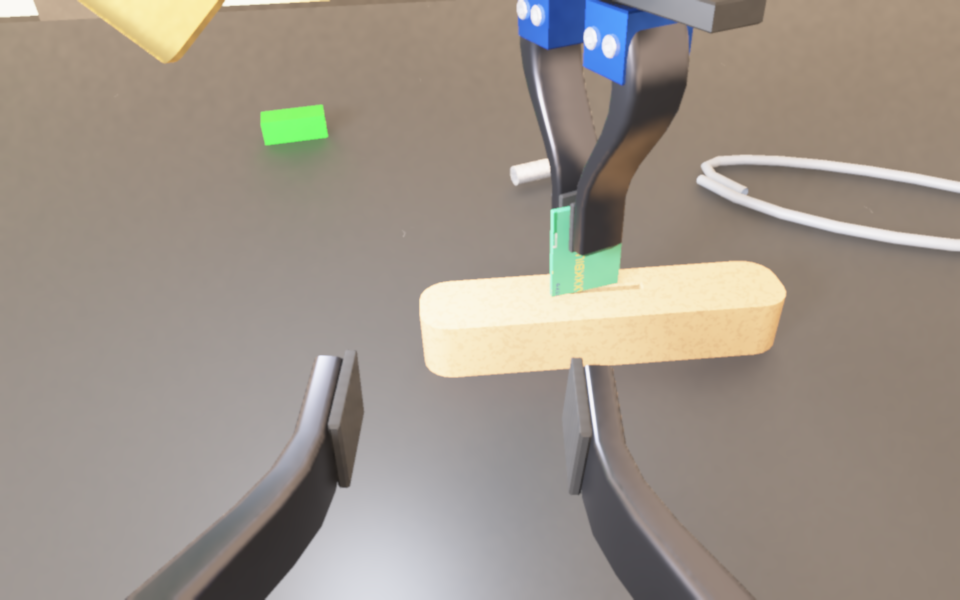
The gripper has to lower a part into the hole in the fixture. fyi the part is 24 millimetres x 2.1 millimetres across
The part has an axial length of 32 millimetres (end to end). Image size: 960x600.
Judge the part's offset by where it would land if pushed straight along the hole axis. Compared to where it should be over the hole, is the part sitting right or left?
left

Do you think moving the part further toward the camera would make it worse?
Yes

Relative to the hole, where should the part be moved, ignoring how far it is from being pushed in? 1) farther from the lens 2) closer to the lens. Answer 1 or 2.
1

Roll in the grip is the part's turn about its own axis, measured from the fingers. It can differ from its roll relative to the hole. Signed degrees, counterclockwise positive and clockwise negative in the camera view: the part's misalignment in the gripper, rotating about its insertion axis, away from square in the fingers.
-9.4°

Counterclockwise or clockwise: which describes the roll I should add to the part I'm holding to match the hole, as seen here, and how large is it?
Clockwise, 12.8°.

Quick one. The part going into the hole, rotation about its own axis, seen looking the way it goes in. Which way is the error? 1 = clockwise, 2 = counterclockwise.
2
